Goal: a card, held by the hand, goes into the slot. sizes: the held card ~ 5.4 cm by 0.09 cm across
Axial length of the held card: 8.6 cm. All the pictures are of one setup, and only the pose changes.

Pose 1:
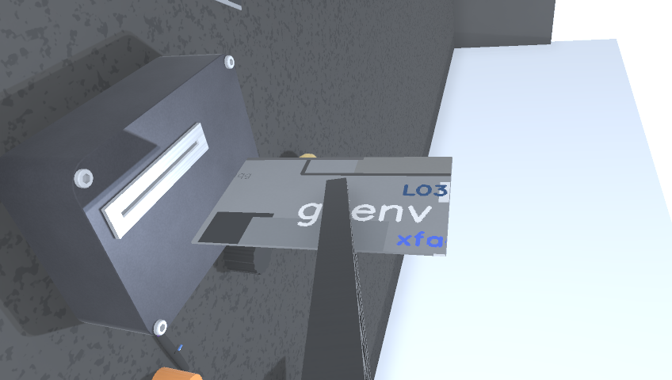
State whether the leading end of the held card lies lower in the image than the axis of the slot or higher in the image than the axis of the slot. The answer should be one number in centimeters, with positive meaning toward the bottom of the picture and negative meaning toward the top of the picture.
0.71
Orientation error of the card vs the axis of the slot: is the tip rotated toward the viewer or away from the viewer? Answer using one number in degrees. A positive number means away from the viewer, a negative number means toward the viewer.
-3
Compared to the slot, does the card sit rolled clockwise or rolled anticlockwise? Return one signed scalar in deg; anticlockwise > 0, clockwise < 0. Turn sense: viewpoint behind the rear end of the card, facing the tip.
1
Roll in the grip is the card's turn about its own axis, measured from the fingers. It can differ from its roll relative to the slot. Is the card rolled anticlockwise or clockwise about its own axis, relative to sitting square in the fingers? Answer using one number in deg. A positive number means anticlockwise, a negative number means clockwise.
1
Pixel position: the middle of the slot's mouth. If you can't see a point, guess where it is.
x=164, y=174
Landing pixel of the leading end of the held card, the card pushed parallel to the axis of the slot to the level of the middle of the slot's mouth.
x=158, y=191
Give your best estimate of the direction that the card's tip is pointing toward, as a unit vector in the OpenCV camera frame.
[-0.96, -0.01, 0.28]
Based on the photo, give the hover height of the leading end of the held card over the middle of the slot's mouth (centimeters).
3.03 cm

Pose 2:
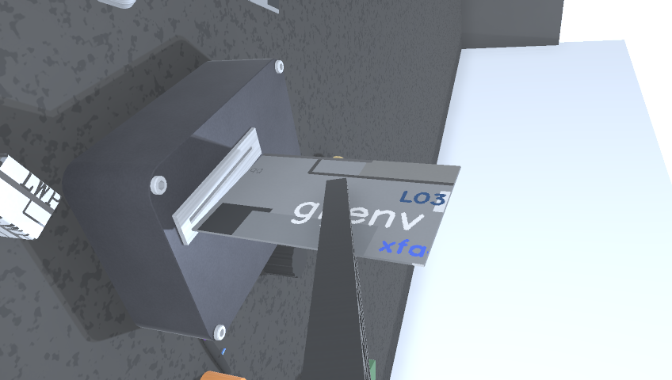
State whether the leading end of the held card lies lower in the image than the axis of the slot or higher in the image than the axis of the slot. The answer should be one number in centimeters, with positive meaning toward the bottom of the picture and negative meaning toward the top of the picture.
0.32
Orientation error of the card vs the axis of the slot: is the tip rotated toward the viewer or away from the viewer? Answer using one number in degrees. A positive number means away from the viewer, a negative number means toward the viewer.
5
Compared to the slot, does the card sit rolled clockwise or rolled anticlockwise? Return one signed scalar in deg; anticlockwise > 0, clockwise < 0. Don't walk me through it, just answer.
0
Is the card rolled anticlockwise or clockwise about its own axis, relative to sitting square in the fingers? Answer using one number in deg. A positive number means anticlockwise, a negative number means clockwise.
0
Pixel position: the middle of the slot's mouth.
x=225, y=180
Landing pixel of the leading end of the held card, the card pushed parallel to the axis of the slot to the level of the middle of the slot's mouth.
x=218, y=187
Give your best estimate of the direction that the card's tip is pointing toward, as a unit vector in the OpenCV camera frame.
[-0.90, -0.08, 0.42]
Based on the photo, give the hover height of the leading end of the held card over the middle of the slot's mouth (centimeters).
0.60 cm

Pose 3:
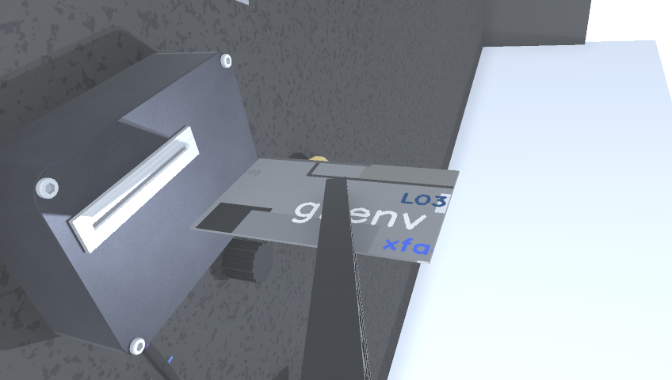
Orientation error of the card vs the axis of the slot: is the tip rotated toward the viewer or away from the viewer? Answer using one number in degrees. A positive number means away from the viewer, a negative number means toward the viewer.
0
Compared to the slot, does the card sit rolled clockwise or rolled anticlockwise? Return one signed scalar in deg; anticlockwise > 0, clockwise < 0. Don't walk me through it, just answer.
-3
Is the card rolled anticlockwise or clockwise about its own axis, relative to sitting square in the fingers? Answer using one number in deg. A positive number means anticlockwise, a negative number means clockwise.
-3
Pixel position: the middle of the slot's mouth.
x=145, y=182
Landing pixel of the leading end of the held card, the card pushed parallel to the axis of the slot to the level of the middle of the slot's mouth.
x=177, y=183
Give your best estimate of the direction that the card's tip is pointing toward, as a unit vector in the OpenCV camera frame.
[-0.92, -0.09, 0.38]
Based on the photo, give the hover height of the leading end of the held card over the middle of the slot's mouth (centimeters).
2.57 cm

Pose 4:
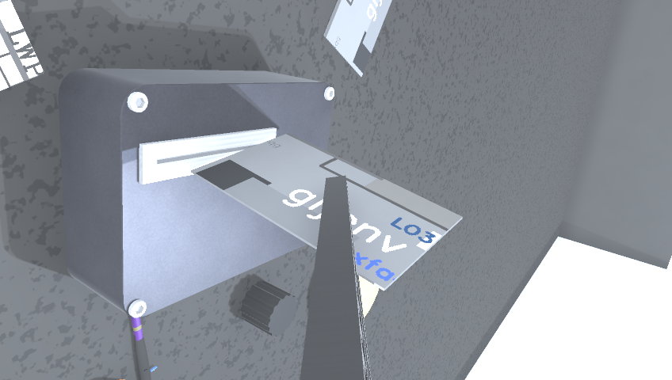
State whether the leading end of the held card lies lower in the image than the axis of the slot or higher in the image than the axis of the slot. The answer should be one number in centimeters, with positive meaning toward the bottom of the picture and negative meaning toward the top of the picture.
-0.41
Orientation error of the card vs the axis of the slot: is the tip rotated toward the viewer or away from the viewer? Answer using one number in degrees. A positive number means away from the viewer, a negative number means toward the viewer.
-3
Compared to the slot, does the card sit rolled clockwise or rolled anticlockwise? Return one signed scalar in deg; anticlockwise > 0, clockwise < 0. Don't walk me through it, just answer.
10
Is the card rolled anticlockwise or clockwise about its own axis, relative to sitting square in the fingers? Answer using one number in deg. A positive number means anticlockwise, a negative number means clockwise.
-12
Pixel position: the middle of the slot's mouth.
x=218, y=152
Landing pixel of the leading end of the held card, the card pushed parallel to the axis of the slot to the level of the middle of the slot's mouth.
x=241, y=149
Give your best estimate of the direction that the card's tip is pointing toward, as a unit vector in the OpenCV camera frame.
[-0.78, -0.41, 0.47]
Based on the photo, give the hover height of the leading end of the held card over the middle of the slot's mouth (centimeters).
0.15 cm

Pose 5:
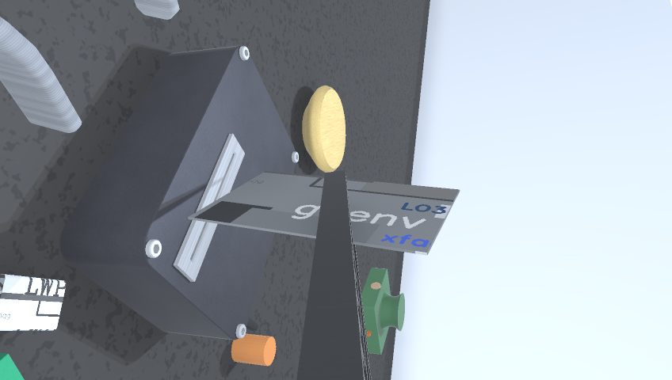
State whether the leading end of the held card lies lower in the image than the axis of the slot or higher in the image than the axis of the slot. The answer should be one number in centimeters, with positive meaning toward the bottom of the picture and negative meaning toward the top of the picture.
-0.44
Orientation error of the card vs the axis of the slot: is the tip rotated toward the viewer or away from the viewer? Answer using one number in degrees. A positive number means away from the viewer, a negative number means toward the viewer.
4
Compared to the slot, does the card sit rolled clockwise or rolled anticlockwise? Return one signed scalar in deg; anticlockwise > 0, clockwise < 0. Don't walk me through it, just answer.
-33
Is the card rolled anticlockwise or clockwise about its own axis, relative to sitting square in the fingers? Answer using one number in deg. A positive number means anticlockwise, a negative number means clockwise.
-15
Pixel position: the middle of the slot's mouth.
x=215, y=202
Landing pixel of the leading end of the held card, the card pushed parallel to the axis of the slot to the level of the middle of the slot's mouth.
x=207, y=192
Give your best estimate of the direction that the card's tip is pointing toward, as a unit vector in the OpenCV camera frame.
[-0.91, -0.10, 0.39]
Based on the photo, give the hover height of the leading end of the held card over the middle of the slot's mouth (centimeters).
1.11 cm

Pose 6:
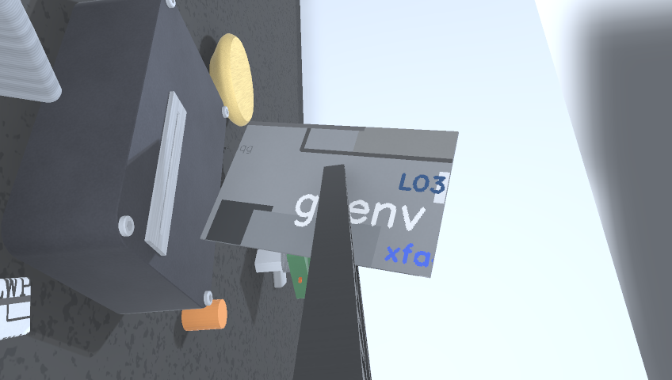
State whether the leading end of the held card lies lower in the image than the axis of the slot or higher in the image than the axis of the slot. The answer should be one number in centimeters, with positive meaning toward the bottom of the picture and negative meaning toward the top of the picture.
0.53
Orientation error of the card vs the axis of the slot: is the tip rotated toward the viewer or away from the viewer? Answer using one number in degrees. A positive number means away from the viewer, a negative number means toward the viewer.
19
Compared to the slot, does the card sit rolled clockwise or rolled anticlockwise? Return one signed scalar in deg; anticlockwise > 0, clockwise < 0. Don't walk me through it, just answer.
0
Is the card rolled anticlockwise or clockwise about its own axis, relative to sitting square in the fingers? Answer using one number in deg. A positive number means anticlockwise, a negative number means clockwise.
26
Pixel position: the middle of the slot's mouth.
x=170, y=168
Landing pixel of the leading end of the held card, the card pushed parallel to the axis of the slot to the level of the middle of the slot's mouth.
x=177, y=181
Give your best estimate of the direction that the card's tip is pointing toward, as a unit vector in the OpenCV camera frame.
[-0.91, -0.10, 0.39]
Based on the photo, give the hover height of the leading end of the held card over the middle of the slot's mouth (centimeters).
2.02 cm

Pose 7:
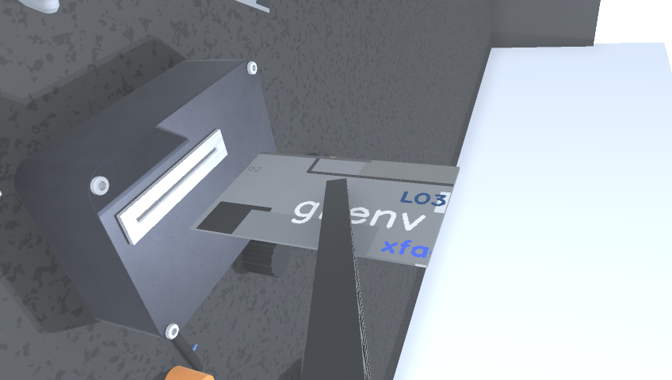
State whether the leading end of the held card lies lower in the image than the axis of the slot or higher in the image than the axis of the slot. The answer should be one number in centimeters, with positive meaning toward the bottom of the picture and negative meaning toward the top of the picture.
0.00
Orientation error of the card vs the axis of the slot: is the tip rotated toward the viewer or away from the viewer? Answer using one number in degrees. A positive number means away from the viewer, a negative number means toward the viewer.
0
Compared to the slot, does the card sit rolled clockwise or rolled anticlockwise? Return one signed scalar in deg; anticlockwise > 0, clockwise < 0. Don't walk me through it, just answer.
0
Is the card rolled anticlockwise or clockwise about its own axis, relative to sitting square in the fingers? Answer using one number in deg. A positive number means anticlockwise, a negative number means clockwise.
0
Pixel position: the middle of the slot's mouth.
x=181, y=181
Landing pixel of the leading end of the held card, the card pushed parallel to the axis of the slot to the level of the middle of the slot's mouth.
x=181, y=181
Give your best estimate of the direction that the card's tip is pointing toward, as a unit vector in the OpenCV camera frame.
[-0.91, -0.10, 0.39]
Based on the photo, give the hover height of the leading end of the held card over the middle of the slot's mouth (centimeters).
2.42 cm

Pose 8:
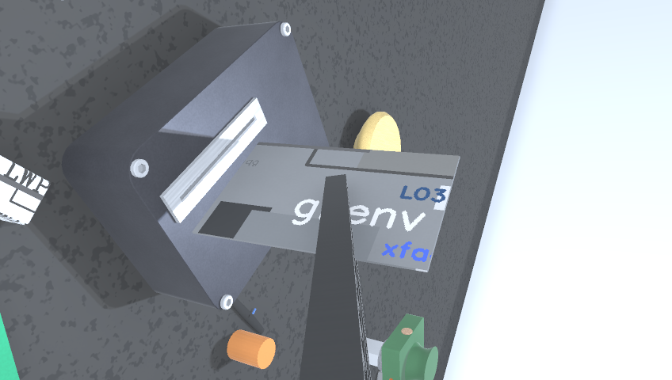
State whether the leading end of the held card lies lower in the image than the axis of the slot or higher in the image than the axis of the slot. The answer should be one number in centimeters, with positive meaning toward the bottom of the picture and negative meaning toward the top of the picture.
1.13
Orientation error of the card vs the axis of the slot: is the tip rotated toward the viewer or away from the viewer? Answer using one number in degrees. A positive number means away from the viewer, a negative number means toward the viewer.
-6
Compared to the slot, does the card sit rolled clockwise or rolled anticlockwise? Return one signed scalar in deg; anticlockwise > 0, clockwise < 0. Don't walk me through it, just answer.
0
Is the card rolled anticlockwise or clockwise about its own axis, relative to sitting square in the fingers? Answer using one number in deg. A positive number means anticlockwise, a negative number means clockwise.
8
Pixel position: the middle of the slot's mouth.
x=221, y=155
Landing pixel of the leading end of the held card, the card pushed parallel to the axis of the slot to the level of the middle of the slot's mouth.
x=211, y=181
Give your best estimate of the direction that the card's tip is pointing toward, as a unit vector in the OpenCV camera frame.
[-0.91, -0.10, 0.39]
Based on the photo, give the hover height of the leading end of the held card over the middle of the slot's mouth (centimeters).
0.89 cm
